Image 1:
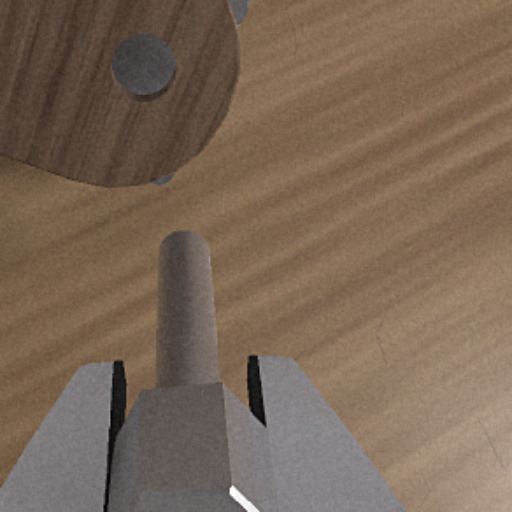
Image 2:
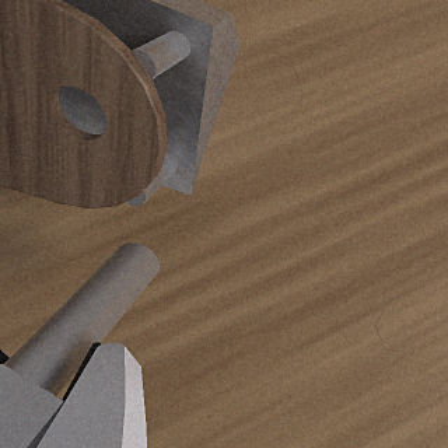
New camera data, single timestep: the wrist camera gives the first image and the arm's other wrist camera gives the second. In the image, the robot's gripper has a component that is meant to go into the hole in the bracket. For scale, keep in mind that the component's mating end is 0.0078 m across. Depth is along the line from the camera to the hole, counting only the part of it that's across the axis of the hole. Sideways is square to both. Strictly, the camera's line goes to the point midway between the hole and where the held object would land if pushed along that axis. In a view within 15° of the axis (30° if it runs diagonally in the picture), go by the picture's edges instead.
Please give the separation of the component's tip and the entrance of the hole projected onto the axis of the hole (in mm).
8.9 mm

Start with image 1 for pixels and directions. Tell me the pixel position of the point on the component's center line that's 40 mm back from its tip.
[189, 442]

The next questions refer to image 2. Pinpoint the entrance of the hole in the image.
[78, 113]

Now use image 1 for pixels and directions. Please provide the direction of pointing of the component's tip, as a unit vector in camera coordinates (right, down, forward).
[0.02, -0.62, 0.78]

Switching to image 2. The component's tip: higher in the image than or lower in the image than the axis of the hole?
lower

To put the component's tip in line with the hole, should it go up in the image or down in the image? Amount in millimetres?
up, 23.4 mm

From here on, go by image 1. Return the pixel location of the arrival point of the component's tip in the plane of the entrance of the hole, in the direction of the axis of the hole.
[180, 224]

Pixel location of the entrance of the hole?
[143, 68]

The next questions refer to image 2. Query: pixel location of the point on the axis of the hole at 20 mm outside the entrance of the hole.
[10, 154]

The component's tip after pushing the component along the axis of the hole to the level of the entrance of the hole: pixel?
[156, 238]

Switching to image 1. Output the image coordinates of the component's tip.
[184, 252]

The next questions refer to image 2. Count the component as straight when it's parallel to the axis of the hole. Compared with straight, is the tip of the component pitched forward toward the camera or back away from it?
The tip is pitched forward toward the camera.

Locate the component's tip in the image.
[138, 260]

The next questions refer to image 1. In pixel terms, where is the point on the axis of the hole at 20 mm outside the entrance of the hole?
[146, 119]
